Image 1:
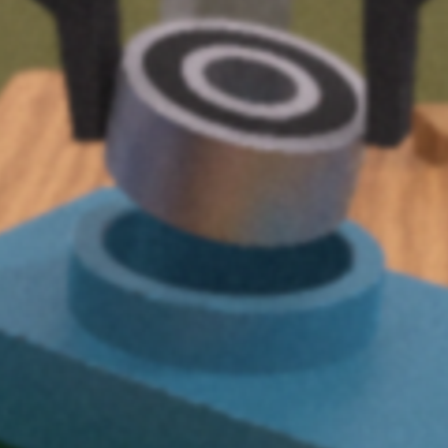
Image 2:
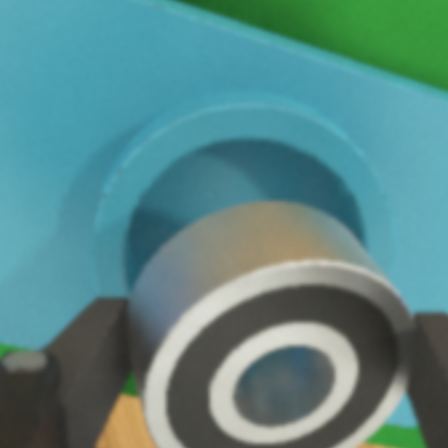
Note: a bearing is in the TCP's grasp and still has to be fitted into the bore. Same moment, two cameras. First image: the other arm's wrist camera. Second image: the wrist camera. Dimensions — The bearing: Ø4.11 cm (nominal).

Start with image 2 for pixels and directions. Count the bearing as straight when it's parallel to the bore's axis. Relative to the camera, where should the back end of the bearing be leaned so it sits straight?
Toward the camera
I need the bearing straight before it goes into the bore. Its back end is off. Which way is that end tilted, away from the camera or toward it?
Away from the camera.
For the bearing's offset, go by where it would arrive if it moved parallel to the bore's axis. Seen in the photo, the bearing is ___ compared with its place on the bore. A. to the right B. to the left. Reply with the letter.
B
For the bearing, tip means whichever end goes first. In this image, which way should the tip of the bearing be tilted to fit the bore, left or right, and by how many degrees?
Right, 8 degrees
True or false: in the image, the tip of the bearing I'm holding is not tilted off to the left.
False
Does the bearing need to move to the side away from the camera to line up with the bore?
No
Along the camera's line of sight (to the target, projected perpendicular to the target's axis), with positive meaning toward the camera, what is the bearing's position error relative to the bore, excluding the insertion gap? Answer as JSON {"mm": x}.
{"mm": -3.7}
